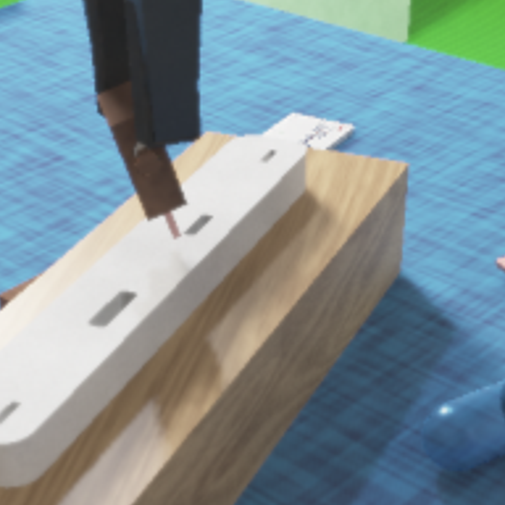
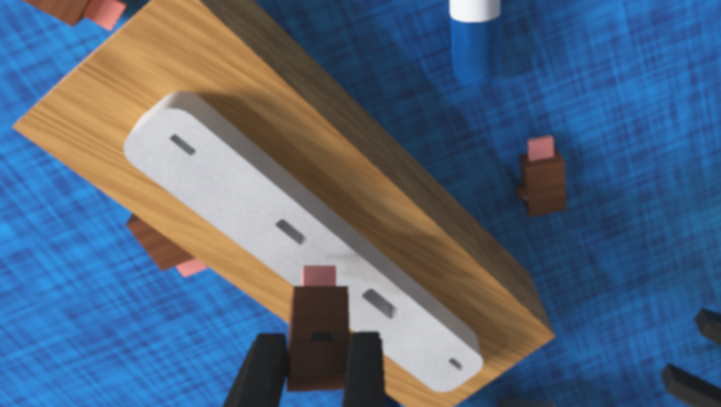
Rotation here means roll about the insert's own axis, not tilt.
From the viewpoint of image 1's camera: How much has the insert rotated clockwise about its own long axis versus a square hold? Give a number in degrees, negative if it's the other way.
13.4
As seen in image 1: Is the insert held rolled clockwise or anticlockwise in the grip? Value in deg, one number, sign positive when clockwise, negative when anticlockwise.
13.4
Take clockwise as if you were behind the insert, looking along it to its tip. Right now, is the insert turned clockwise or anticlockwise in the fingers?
Clockwise
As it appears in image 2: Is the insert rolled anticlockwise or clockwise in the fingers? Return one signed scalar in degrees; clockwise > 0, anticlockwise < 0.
13.4
